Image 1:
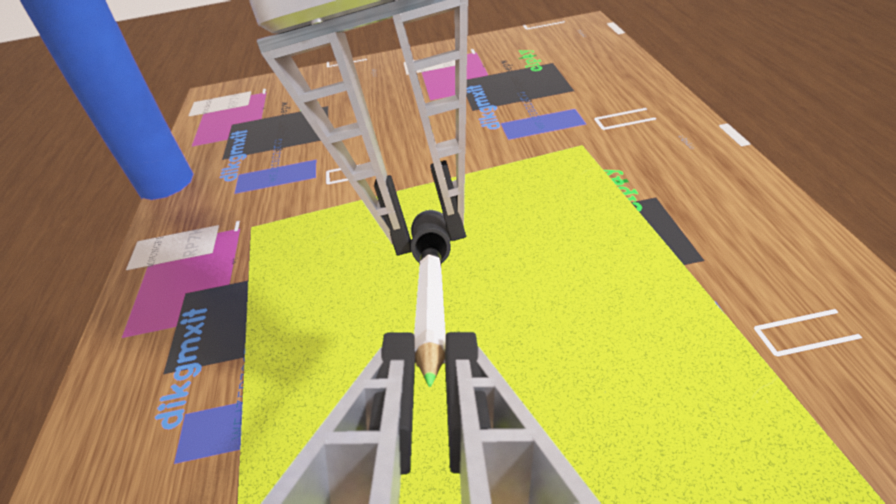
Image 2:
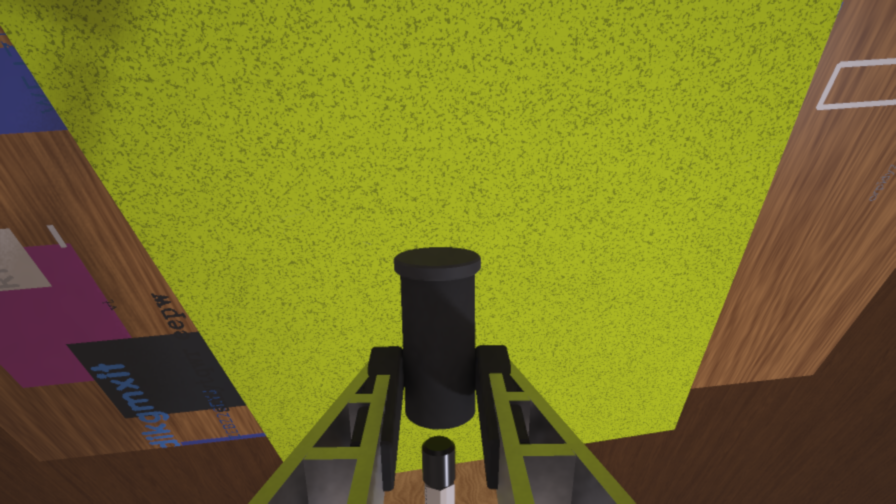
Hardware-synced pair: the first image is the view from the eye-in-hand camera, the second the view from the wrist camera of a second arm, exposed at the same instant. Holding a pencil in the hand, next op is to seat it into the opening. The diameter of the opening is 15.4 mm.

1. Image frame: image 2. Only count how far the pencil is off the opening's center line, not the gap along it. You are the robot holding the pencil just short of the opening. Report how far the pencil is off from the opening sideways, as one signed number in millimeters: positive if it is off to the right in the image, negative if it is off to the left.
-0.8 mm

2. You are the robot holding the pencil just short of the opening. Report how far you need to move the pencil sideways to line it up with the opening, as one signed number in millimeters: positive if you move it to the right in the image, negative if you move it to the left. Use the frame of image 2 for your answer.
+0.8 mm

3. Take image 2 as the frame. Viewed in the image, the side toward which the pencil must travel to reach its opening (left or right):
Right

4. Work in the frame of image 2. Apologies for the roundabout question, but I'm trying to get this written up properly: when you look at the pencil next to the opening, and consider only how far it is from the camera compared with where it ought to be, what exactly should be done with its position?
Move it closer to the camera

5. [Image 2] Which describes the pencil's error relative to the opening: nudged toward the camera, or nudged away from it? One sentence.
It's nudged away from the camera.
